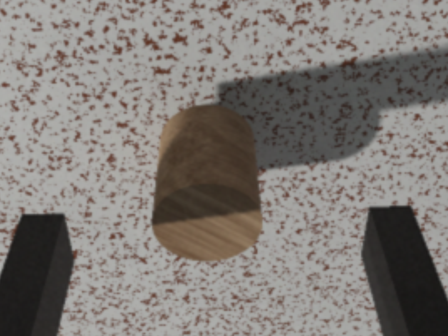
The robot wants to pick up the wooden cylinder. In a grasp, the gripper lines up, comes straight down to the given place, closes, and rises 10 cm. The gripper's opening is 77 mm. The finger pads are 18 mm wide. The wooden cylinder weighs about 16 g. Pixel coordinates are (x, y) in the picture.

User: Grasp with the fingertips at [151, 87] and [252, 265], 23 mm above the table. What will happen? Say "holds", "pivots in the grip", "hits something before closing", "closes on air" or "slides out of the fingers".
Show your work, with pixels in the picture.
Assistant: Way in: clear.
The fingers overlap it by 13 mm from their tips.
Width at the pads: 30 mm
Once gripped, the pads press on it head-on.
Weight: about 16 g
Center of mass: [207, 180], 1 mm horizontally from the middle of where it's gripped
The pads can hold that.
Answer: holds
